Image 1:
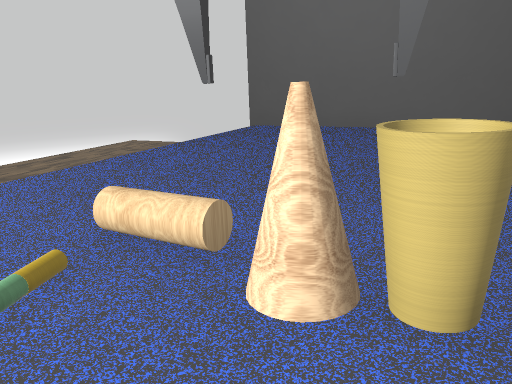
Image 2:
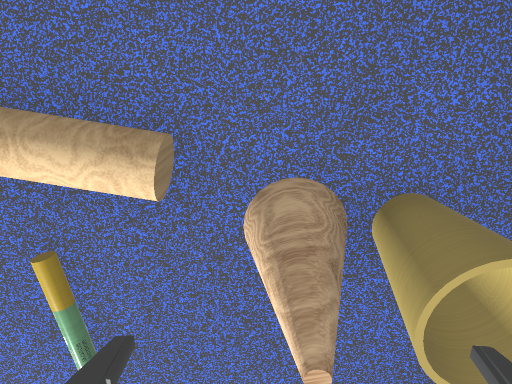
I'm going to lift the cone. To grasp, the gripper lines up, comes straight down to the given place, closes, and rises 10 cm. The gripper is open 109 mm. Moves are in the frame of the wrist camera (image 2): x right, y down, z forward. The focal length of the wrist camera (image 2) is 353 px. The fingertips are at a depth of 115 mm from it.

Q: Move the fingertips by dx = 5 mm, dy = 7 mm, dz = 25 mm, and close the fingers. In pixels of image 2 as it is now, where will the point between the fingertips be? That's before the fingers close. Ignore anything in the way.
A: [303, 335]

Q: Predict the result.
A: It's held firmly, and lifts cleanly.

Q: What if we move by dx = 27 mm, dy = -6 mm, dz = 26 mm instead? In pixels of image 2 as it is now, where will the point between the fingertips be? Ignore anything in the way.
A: [357, 302]

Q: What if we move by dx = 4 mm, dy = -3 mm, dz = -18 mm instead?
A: [322, 361]

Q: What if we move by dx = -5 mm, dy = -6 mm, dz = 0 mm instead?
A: [284, 326]

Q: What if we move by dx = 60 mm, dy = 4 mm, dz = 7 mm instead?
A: [469, 347]
